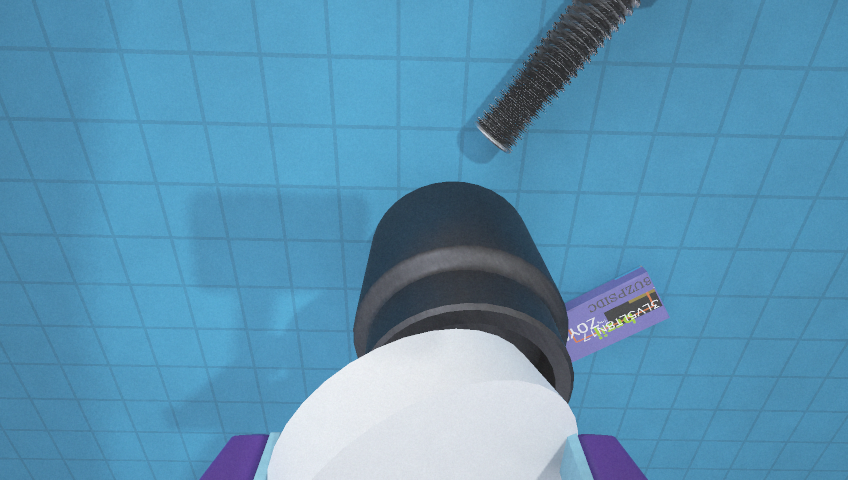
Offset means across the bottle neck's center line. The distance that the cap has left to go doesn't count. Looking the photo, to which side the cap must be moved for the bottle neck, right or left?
Right
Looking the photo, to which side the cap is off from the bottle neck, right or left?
Left
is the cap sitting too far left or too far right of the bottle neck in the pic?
too far left
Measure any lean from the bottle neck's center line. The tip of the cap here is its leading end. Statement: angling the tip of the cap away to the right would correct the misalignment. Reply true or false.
true
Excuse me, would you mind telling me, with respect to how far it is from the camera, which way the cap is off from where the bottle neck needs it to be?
Too near the camera
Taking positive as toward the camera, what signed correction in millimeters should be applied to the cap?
-4.4 mm
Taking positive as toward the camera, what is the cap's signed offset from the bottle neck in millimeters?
+4.4 mm
